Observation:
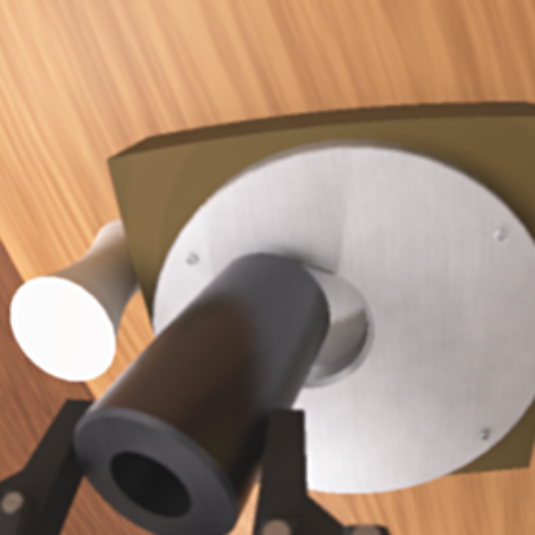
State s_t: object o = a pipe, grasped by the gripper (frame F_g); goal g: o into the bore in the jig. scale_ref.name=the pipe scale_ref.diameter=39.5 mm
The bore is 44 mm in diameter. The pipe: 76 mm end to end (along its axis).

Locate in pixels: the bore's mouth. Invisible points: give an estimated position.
(301, 331)

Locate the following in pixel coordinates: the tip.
(269, 310)

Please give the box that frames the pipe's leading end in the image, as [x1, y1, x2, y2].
[212, 252, 330, 363]

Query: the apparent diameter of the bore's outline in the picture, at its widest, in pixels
132 px

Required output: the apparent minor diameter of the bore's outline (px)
112 px

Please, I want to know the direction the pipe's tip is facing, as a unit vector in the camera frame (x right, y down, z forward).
[0.28, -0.52, 0.81]

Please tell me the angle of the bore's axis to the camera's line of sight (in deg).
32°

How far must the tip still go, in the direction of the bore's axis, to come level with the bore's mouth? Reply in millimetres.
5 mm

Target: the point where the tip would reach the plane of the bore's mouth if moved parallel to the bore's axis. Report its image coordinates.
(271, 302)

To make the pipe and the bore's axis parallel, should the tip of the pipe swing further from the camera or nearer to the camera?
Further

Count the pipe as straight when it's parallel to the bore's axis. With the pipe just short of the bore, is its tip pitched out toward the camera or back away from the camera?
Out toward the camera

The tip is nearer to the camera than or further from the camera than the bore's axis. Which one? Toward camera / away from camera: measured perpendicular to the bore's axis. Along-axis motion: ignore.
Nearer

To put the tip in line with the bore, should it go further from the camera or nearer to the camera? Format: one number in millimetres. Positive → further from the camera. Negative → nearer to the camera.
8

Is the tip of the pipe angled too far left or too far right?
Too far right
